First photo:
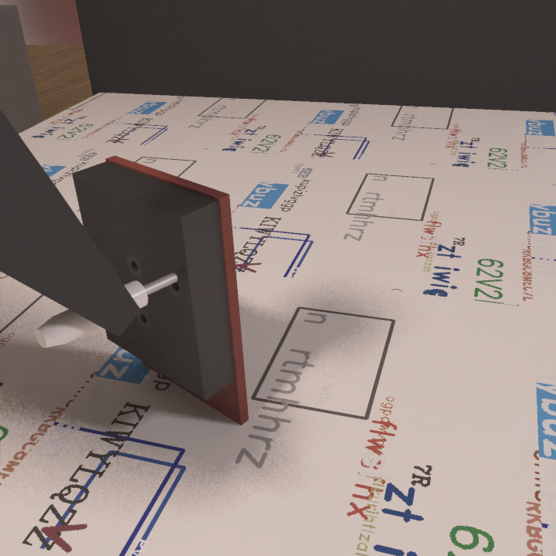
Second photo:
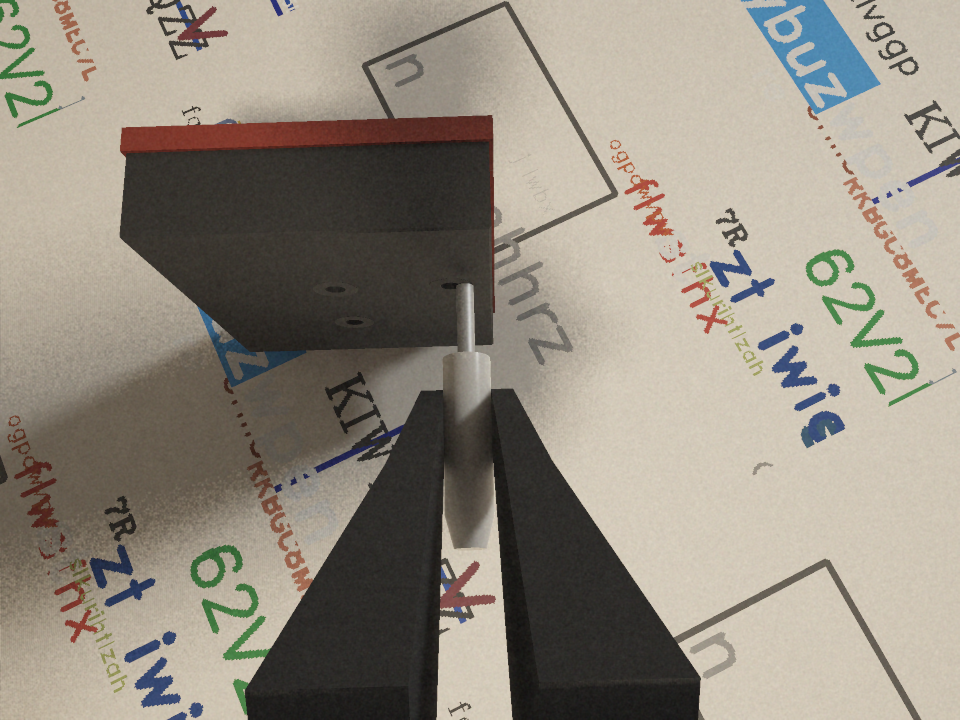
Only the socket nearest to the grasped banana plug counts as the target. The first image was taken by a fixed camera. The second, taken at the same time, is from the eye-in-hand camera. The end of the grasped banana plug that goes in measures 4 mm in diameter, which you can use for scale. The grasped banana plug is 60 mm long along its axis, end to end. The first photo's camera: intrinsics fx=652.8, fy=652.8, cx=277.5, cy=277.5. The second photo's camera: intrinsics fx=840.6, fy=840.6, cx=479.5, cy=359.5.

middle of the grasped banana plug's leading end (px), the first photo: (175, 276)
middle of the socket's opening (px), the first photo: (175, 286)
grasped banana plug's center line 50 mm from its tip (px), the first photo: (65, 327)
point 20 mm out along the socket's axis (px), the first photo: (136, 307)
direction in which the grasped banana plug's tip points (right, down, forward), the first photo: [0.67, -0.35, 0.65]
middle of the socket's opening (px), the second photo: (450, 285)
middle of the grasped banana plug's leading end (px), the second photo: (464, 284)
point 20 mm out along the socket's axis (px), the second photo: (452, 367)
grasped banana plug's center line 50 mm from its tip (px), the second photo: (469, 502)
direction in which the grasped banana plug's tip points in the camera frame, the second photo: [-0.02, -0.96, 0.29]
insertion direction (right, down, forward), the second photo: [-0.03, -0.97, 0.24]
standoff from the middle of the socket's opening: 2.0 mm
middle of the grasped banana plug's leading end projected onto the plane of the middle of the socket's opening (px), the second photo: (464, 275)
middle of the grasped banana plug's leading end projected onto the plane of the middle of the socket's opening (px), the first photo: (179, 274)

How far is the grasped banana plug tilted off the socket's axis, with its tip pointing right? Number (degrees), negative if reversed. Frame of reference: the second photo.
0

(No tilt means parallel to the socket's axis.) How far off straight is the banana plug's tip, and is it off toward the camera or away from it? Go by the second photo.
3°, away from the camera

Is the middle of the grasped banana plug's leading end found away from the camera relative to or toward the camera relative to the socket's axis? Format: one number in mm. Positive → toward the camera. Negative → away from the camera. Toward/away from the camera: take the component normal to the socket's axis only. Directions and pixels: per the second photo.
6.8

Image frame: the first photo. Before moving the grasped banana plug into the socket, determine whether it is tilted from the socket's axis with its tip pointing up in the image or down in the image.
down
